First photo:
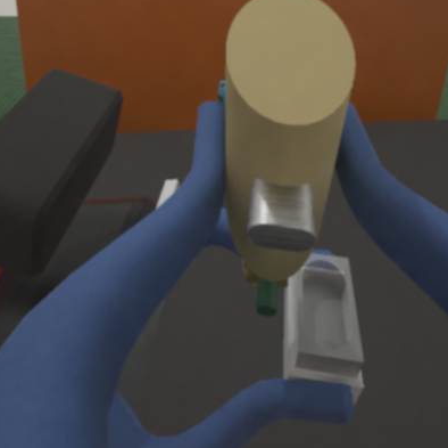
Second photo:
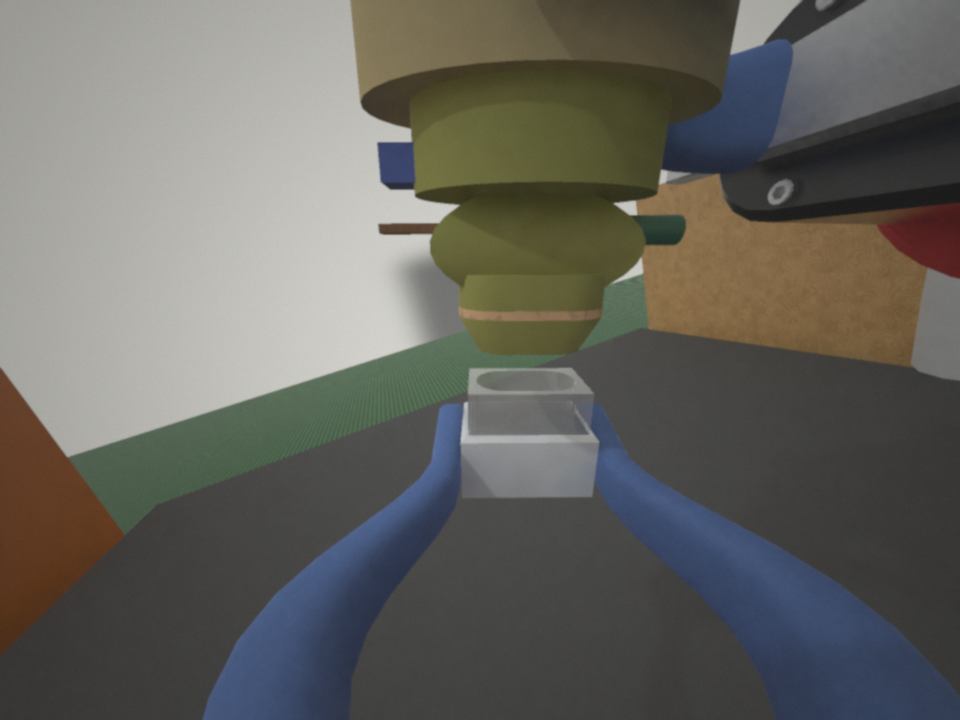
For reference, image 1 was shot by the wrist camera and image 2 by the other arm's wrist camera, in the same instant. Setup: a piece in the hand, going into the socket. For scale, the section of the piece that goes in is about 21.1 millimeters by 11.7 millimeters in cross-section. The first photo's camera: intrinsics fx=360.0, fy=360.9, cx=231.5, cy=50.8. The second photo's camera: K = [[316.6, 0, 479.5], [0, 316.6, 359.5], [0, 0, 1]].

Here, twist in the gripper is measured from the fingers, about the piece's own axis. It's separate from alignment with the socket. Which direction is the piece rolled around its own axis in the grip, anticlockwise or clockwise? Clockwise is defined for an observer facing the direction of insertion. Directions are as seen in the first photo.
Clockwise
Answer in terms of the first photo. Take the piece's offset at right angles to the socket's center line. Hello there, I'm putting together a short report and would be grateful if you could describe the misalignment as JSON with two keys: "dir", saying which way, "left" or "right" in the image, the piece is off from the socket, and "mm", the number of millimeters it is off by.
{"dir": "left", "mm": 17.1}
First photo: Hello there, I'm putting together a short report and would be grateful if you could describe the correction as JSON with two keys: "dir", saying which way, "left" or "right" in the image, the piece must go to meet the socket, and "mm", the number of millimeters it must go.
{"dir": "right", "mm": 17.1}
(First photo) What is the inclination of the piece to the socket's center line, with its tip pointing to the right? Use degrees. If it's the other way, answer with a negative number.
0
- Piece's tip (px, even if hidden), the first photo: (265, 256)
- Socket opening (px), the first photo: (325, 300)
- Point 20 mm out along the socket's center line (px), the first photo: (337, 257)
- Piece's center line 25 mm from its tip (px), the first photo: (272, 193)
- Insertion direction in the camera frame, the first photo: [-0.01, 0.86, 0.51]
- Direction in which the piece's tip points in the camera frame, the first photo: [-0.01, 0.86, 0.51]
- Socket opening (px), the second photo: (525, 380)
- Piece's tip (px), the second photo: (527, 347)
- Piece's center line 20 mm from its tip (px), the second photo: (533, 206)
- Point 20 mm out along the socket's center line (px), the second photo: (529, 286)
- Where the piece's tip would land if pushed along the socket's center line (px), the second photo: (524, 416)
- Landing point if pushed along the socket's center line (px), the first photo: (263, 281)
